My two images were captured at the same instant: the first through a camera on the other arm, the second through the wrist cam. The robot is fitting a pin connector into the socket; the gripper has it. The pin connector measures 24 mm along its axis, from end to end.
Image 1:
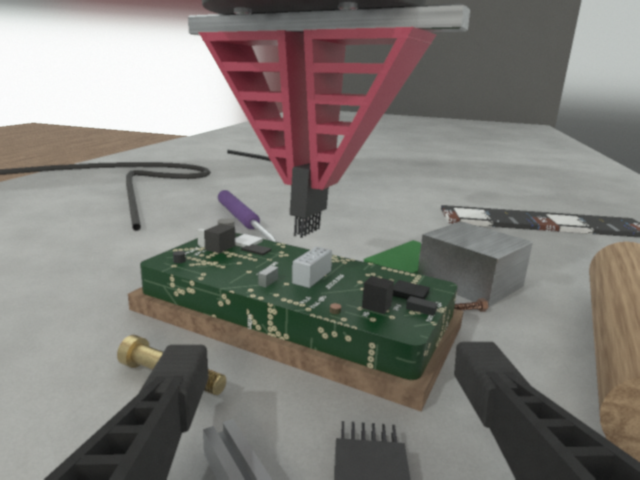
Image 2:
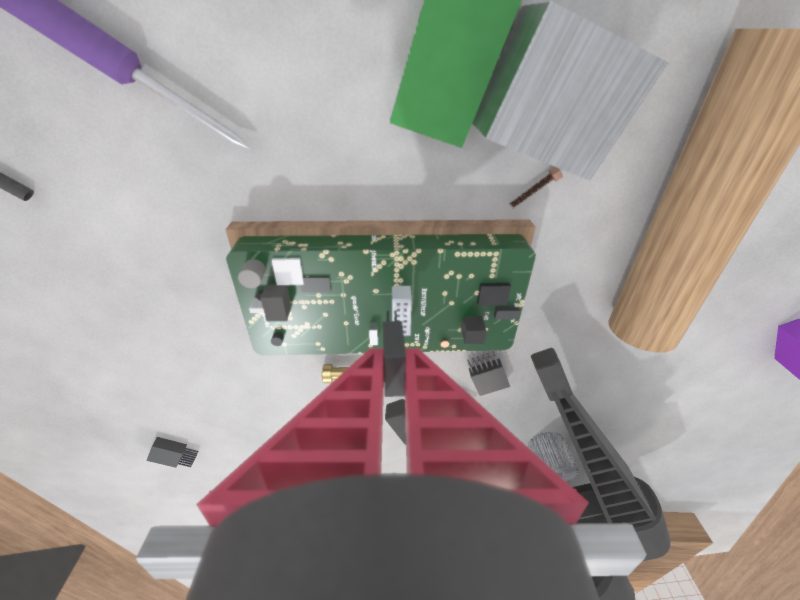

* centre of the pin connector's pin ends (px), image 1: (307,232)
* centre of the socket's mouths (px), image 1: (313,254)
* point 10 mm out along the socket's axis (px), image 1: (314,227)
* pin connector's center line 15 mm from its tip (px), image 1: (310,190)
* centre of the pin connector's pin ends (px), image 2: (391,326)
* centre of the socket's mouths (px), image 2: (401,318)
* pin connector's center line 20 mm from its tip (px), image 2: (394,368)
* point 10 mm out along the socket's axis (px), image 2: (403,337)
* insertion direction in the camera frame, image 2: [-0.04, -0.59, 0.81]
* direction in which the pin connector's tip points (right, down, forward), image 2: [-0.06, -0.55, 0.83]
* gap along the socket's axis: 7 mm
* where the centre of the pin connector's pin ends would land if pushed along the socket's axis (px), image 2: (391,314)
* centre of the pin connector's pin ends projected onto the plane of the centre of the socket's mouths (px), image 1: (306,250)
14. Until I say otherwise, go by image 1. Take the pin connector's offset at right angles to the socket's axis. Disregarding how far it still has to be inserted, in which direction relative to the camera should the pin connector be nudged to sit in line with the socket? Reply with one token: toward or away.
toward
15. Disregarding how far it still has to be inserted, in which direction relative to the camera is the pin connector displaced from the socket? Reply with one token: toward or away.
away
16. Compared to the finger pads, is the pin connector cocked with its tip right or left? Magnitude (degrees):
left, 3°
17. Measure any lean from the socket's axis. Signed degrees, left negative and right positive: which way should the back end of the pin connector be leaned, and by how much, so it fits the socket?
-2°
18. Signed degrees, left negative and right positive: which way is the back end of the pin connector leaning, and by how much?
+2°
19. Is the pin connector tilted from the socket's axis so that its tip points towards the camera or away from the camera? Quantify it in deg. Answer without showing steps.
towards, 2°
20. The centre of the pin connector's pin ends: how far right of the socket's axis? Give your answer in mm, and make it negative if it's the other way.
-2
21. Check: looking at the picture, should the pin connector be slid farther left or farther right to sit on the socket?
Farther right
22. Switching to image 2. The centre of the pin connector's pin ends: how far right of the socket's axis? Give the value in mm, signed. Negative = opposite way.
-4
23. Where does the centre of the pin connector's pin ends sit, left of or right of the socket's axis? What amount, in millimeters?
left, 4 mm
